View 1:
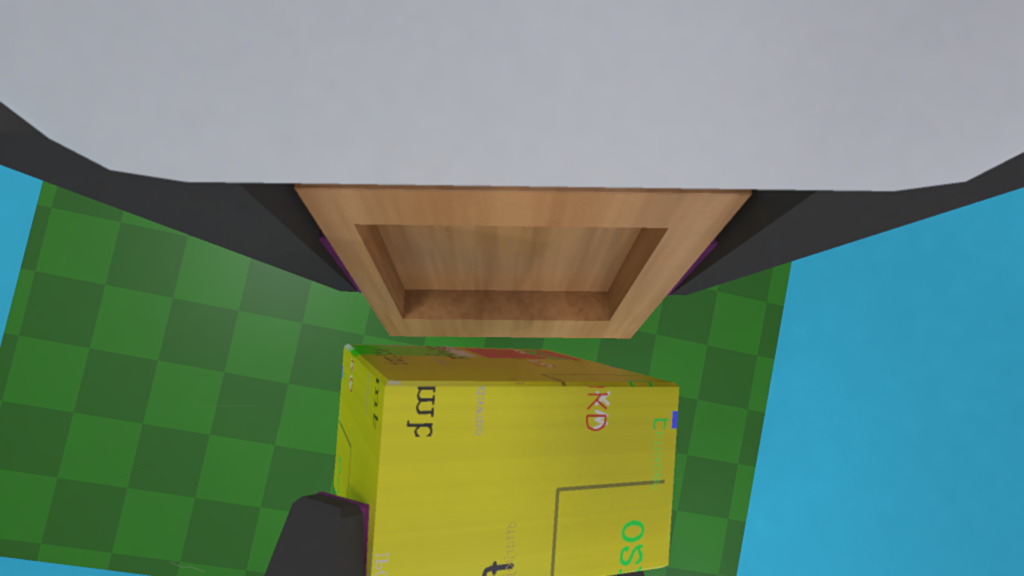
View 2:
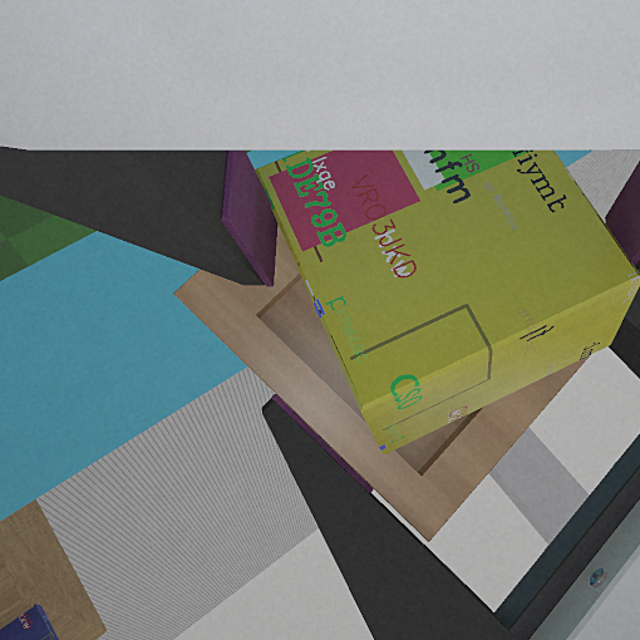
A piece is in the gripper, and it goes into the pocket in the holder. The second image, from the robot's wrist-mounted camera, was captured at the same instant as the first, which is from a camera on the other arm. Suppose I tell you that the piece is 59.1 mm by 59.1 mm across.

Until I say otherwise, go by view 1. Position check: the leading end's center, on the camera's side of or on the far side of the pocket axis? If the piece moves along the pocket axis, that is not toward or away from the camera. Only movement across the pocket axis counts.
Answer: Camera's side

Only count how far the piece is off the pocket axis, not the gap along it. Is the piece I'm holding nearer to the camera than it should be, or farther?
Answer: It's nearer than it should be.

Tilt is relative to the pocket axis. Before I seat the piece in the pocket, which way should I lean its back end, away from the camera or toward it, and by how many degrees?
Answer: Toward the camera, by 20 degrees.

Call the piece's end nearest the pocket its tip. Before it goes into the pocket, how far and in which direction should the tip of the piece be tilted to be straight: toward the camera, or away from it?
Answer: 20° away from the camera

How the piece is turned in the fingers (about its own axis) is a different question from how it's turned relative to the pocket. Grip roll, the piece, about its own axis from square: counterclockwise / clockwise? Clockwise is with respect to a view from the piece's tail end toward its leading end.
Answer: Counterclockwise

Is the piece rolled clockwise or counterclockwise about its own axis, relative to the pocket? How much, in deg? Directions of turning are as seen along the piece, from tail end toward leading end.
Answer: Clockwise, 22°

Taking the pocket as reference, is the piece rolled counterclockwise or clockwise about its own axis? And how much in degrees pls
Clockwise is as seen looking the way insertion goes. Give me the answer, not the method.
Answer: Clockwise, 22°

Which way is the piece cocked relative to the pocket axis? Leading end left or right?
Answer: Right
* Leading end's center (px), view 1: (490, 360)
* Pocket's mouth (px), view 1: (508, 282)
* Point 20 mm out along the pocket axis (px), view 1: (508, 362)
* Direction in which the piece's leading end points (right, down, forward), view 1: [0.07, -1.00, 0.02]
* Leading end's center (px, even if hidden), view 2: (444, 296)
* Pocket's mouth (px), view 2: (417, 314)
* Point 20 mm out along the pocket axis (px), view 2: (429, 303)
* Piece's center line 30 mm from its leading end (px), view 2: (439, 236)
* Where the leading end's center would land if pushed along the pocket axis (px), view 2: (431, 307)
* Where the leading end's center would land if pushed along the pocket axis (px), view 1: (492, 280)

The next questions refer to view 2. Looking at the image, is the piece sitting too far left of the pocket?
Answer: No
